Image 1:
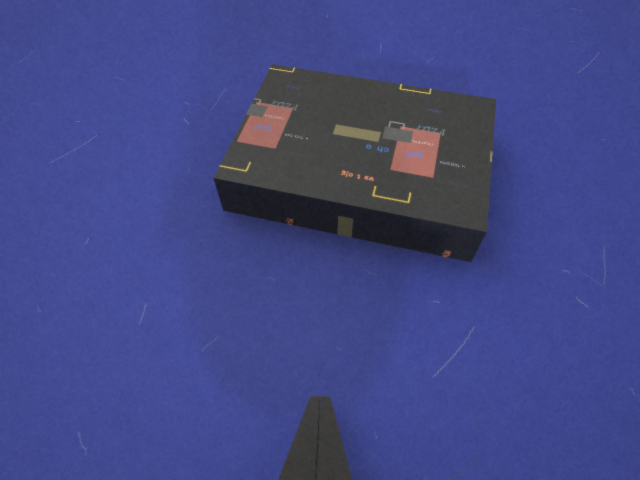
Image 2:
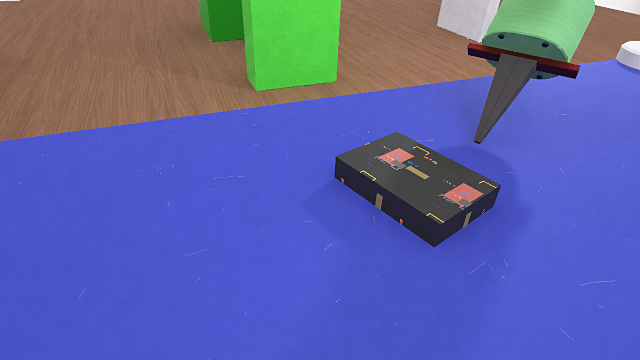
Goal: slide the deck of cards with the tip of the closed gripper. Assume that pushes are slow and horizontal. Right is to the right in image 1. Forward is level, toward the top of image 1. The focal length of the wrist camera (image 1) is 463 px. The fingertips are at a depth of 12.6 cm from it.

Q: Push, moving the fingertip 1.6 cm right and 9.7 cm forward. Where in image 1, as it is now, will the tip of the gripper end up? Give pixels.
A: (361, 145)

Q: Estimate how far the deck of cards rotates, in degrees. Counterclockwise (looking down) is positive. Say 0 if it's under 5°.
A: 0

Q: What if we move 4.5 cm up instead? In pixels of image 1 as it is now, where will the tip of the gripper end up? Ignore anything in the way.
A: (318, 338)

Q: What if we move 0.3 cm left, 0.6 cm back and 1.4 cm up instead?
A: (307, 411)

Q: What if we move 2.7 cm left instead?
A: (219, 402)

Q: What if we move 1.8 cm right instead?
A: (388, 401)

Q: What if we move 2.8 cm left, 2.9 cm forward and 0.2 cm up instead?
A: (228, 301)
